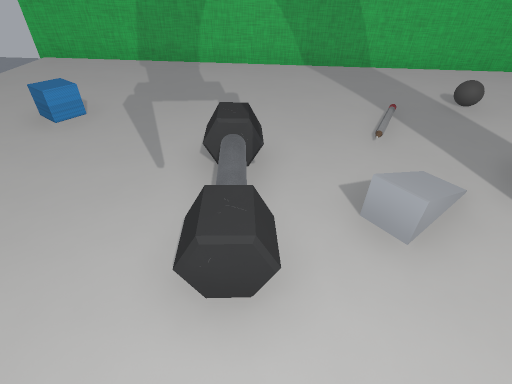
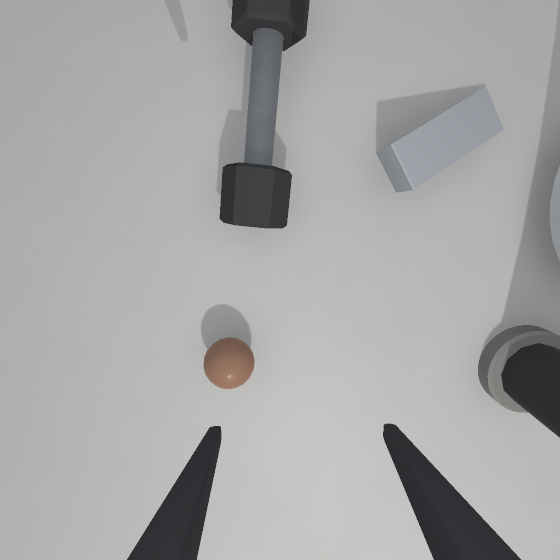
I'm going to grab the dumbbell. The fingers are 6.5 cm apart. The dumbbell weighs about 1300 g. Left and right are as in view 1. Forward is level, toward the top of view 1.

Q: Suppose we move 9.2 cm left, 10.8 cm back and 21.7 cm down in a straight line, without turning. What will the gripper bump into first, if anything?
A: The ball
